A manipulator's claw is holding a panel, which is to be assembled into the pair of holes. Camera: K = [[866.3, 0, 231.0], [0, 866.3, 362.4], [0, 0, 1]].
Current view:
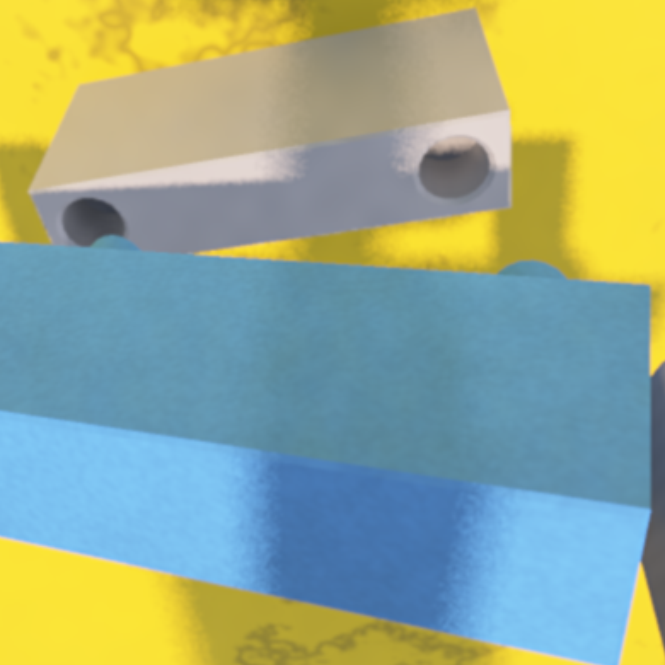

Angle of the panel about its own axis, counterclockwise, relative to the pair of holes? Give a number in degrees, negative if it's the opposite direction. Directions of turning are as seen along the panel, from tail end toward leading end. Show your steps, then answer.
Across its leading end, its midline runs from (95, 260) to (570, 294)
Matched to the pair of holes, that would run from (99, 273) to (571, 277)
So it's rolled about 4° clockwise
Final answer: -4
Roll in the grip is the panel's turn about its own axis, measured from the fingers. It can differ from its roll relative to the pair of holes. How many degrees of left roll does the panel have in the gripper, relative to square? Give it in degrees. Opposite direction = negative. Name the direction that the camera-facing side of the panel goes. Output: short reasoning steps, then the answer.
Across its leading end, its midline runs from (95, 260) to (570, 294)
Square in the fingers, that would run from (91, 239) to (566, 317)
So it's rolled about 6° left
Final answer: 6
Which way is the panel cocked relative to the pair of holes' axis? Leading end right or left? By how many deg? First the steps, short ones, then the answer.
Leading end at (308, 275)
30 mm back along its center line: (196, 472)
If it were straight, that would be at (302, 510)
The difference has a component of 108.2 px left
At about 13.0 px/mm, that's 108.2 / 13.0 = 8.3 mm
Its tail end leans asin(8.3 / 30) = 16° that way, so its leading end points right
Final answer: Right, 16 degrees
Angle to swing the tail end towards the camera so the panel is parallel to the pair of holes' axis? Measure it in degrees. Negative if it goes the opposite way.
-4
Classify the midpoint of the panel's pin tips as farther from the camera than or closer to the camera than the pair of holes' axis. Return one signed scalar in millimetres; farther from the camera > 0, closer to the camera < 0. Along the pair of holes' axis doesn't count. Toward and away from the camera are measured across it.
-1.4
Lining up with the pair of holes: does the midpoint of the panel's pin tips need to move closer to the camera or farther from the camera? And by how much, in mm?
Farther, 1.4 mm
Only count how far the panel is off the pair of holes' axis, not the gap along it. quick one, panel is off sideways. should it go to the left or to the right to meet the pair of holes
to the left
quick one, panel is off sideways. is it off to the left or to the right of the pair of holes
to the right
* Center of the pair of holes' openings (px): (265, 200)
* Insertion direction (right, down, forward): [0.08, -0.68, 0.73]
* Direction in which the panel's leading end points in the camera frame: [0.35, -0.58, 0.73]
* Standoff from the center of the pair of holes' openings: 15.9 mm
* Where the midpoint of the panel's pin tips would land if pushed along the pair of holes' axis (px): (310, 192)
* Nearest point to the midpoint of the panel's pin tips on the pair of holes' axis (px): (257, 283)
